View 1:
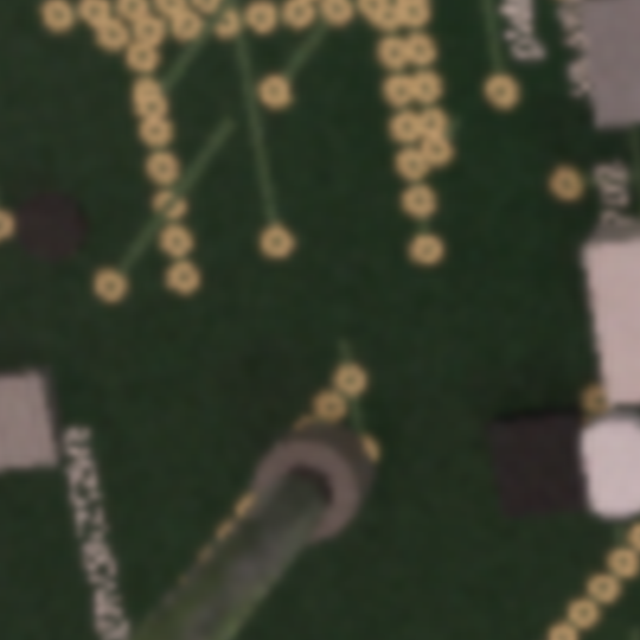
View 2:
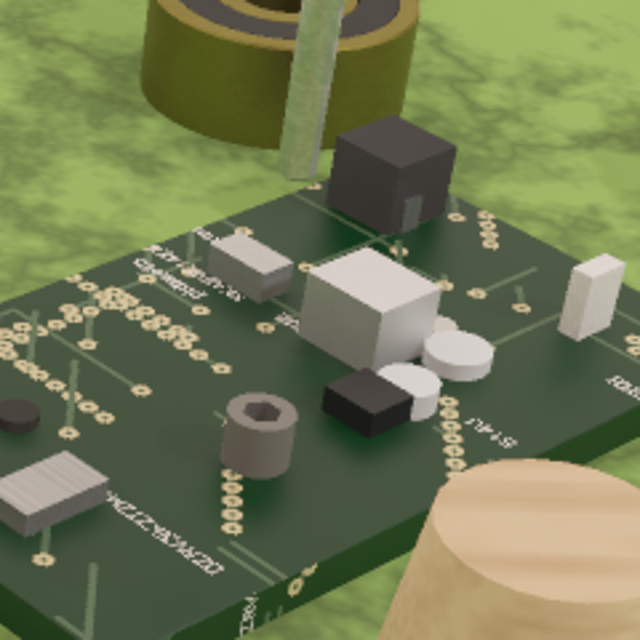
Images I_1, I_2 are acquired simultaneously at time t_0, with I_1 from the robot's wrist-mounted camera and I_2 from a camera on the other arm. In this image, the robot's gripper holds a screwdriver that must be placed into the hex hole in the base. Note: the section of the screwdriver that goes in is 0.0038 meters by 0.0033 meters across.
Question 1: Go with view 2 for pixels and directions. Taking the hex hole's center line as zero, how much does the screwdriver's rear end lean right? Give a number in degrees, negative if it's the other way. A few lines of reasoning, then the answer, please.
Leading end at (296, 174)
10 mm back along its center line: (311, 76)
If it were straight, that would be at (311, 76)
The difference has a component of 0.0 px left
At about 10.79 px/mm, that's 0.0 / 10.79 = 0.0 mm
Its rear end leans asin(0.0 / 10) = 0° that way
So: 0
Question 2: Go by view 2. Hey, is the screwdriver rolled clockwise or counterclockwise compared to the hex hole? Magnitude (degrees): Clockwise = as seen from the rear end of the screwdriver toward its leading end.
Hard to tell from this view: probably between 33° clockwise and 5° clockwise. A closer look or another angle would help.
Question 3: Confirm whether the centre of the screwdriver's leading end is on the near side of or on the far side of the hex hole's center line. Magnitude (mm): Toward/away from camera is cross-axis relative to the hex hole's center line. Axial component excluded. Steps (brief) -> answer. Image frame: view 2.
View 2: leading end at (296, 174), hex hole at (262, 411)
View 1: leading end at (295, 502), hex hole at (305, 491)
Let g be the gap along the axis, d the offset away from view 2's camera, and s the offset to the right in view 2
s ≈ -0.4 mm
In view 2 it looks 22.7 mm out along the axis: 0.85 g + 0.52 d = 22.7
In view 1 it looks 0.9 mm out along the axis: 0.34 g - 0.94 d + 0.05 s = 0.9
Solving: g = 22.4 mm, d = 7.1 mm
So: Far side, 7.1 mm
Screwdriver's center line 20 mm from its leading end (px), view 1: (209, 605)
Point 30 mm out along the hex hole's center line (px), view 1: (188, 631)
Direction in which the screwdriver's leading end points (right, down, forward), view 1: [0.00, -0.25, 0.97]
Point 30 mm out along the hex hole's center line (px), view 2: (306, 131)
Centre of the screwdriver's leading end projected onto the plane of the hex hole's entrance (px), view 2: (264, 374)
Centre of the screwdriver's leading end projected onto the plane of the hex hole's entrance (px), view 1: (370, 412)
